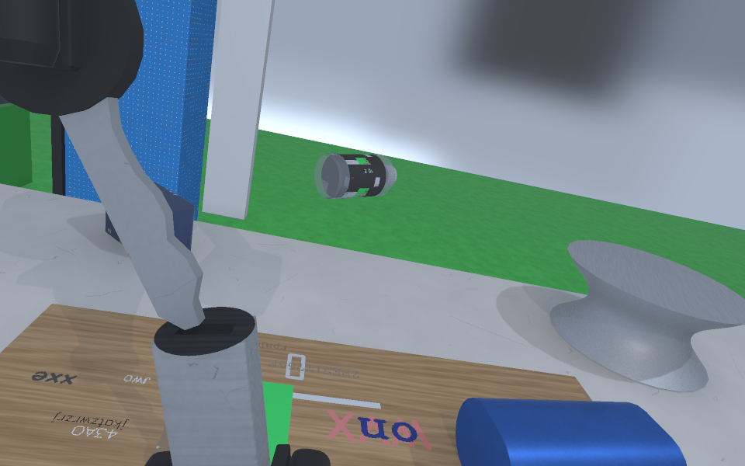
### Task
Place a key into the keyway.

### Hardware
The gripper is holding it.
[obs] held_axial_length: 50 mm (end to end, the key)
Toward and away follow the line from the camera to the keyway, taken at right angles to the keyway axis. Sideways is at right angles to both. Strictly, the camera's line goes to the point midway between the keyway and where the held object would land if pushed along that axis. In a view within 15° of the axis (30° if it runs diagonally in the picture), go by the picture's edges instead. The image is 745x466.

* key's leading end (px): (195, 323)
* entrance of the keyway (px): (206, 329)
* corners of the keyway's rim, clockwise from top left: (182, 324), (236, 323), (230, 334), (174, 334)
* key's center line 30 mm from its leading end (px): (91, 108)
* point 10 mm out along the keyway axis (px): (196, 260)
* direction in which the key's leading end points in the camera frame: [0.35, 0.91, 0.21]

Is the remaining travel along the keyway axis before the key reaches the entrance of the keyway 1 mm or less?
yes
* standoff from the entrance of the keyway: 0.8 mm
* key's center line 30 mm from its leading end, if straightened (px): (162, 92)
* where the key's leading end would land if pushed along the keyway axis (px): (196, 329)
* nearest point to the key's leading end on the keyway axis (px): (205, 323)

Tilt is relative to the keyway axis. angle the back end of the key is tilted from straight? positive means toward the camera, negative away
-12.1°

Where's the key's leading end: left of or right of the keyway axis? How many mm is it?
left, 1.3 mm

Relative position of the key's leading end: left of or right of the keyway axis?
left

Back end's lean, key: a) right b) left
b

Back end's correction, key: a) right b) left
a

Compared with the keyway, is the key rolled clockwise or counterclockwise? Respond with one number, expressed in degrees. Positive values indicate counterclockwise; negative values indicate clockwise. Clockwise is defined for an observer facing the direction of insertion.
-0.1

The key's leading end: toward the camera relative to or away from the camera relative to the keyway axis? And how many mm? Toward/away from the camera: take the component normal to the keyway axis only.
away, 0.5 mm
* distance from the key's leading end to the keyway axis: 1.4 mm
